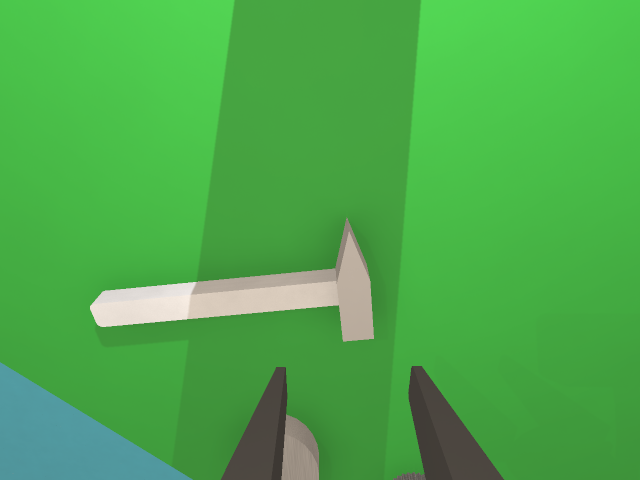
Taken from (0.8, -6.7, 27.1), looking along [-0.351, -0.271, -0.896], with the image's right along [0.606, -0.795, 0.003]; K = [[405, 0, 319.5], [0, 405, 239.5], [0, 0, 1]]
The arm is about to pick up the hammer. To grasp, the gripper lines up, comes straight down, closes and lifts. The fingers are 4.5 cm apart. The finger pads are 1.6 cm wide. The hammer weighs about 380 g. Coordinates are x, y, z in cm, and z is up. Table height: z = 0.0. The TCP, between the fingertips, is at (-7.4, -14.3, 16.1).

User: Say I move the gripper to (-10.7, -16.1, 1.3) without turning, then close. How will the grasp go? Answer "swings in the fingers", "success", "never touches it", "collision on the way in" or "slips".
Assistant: collision on the way in

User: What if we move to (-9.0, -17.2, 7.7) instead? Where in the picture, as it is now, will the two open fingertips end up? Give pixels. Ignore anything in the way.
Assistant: (321, 310) and (398, 310)

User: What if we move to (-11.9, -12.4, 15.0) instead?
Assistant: (186, 403) and (294, 403)

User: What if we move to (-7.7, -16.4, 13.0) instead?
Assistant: (324, 353) and (424, 353)

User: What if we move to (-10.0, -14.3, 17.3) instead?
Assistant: (241, 449) and (366, 448)

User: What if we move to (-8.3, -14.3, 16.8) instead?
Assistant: (270, 411) and (396, 410)

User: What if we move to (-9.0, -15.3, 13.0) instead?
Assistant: (287, 359) and (386, 359)

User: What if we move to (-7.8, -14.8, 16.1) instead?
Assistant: (289, 391) and (410, 390)

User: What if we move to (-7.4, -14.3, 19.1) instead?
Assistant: (278, 454) and (429, 453)
